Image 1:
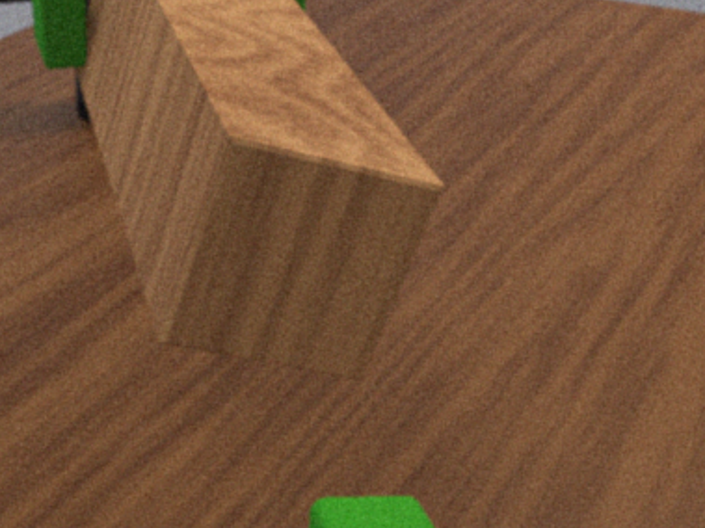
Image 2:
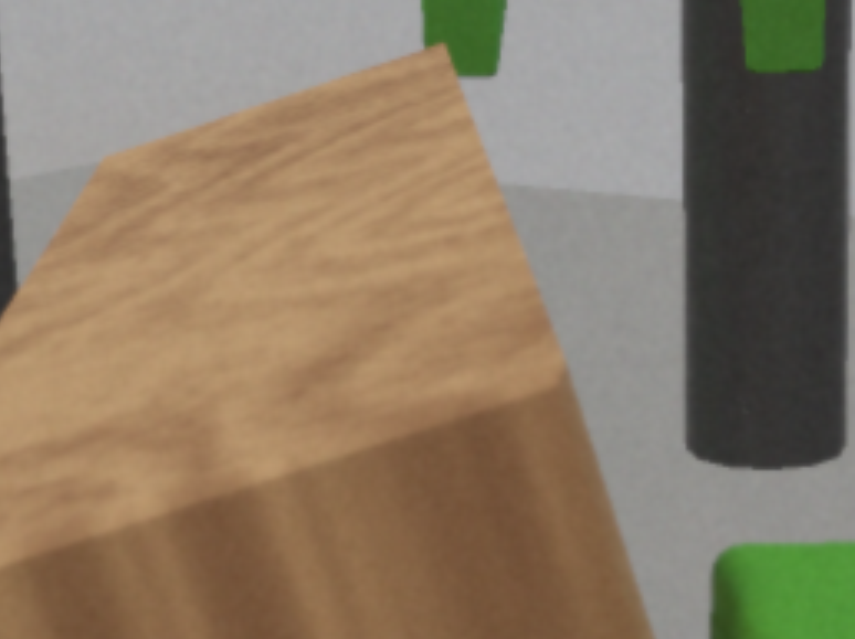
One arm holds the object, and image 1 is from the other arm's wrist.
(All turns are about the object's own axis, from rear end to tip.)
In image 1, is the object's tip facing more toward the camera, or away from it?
toward
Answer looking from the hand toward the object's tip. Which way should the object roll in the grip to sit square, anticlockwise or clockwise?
clockwise
